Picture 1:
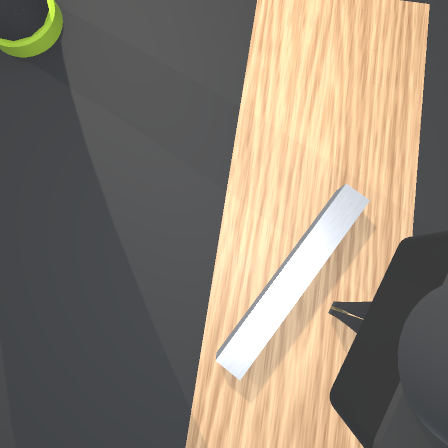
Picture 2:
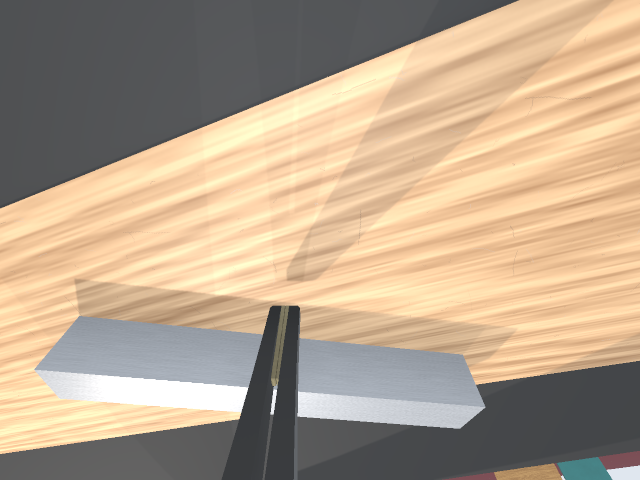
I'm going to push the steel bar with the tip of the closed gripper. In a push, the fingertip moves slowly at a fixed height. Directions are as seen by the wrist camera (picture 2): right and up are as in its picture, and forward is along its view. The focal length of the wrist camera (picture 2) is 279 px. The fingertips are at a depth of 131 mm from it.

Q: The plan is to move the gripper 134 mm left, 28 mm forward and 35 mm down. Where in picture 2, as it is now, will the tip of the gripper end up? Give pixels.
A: (56, 358)

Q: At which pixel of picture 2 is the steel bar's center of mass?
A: (277, 374)

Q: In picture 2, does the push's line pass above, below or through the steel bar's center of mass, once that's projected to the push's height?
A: Above it

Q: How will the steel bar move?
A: It slides, and turns counterclockwise by about 10° (seen from above).

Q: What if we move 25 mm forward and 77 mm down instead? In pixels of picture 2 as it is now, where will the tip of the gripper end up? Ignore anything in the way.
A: (291, 435)

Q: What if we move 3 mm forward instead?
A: (286, 307)

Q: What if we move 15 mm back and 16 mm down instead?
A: (280, 357)
